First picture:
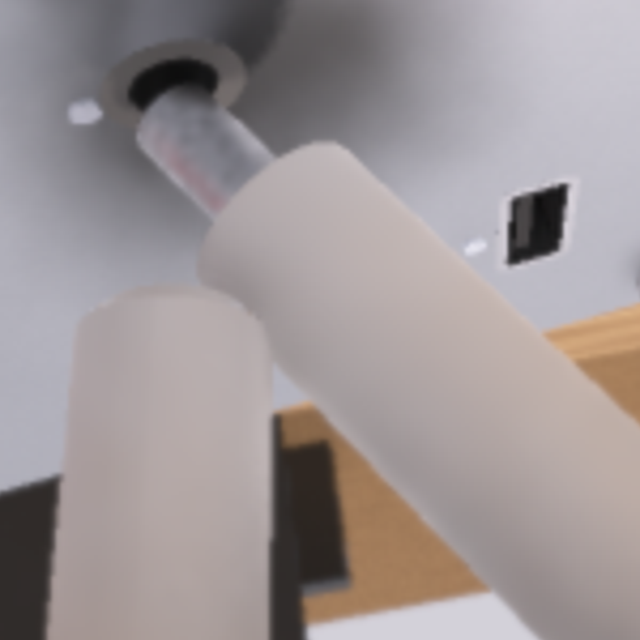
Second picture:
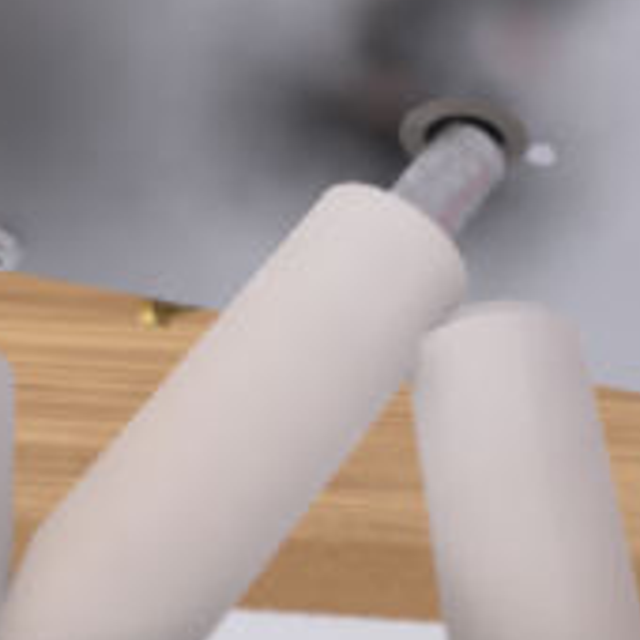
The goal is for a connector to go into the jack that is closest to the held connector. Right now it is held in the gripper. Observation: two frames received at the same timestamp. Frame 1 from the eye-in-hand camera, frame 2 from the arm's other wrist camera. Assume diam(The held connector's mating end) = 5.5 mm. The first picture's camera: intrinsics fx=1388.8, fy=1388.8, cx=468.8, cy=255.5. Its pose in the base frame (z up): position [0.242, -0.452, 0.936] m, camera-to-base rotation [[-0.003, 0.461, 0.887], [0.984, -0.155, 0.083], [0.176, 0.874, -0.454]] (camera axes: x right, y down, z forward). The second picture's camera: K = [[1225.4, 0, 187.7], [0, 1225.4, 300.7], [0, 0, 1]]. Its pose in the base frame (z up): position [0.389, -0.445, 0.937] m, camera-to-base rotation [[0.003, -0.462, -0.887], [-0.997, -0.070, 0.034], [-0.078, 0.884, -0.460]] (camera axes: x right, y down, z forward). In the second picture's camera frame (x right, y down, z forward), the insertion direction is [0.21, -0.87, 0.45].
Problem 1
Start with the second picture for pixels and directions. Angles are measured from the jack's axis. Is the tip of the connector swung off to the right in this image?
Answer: Yes.
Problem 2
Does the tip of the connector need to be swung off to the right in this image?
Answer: No.
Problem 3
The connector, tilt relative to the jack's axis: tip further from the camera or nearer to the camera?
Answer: Further
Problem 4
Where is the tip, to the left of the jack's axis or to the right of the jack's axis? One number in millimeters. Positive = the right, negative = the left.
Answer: 1.0
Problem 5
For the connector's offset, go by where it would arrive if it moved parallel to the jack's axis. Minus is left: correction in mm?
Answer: -1.0 mm
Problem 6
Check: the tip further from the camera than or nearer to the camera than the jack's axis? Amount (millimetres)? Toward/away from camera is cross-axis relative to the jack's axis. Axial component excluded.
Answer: 0.7 mm nearer
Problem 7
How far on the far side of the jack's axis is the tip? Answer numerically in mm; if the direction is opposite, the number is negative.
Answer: -0.7
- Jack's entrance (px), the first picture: [173, 86]
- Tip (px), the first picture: [165, 110]
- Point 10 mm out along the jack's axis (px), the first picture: [209, 218]
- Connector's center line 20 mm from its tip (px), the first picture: [374, 317]
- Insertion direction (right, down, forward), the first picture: [-0.31, -0.84, 0.44]
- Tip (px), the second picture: [477, 145]
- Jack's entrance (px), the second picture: [463, 138]
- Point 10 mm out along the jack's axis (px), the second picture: [447, 254]
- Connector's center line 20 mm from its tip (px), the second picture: [318, 342]
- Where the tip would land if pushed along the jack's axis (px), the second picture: [478, 134]
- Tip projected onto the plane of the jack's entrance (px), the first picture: [161, 97]
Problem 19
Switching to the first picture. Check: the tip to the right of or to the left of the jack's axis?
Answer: Left
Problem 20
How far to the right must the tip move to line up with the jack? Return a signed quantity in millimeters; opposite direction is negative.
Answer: 0.9
